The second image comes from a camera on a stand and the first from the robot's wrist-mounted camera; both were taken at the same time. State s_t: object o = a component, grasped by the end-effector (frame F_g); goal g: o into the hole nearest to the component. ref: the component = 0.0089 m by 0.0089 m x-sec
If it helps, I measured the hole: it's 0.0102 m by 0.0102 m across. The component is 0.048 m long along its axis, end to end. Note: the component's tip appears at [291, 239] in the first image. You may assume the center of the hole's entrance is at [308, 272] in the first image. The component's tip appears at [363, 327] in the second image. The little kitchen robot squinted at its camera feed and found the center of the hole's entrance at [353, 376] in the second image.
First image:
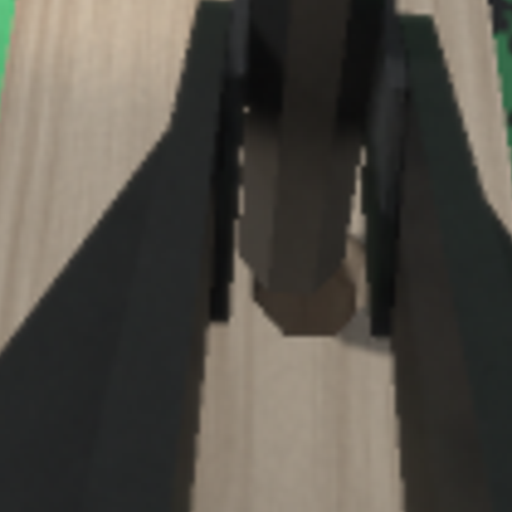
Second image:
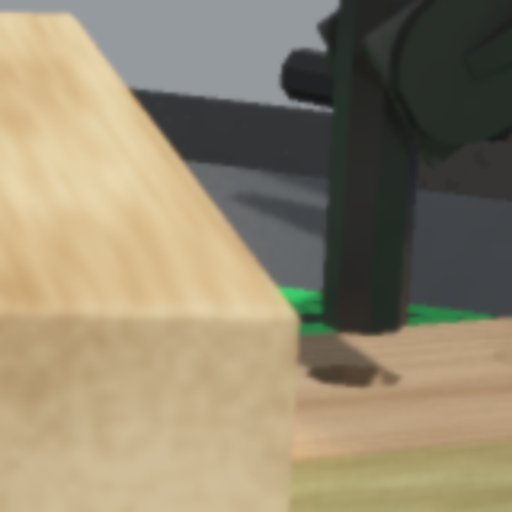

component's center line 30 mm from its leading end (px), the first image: [310, 52]
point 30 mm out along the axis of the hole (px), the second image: [369, 108]
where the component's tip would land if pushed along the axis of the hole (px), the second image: [360, 379]
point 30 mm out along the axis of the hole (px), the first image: [329, 97]
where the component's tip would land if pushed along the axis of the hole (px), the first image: [288, 269]
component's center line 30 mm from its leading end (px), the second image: [380, 57]
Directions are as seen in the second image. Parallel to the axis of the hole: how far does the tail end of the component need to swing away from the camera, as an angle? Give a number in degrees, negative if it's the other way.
0
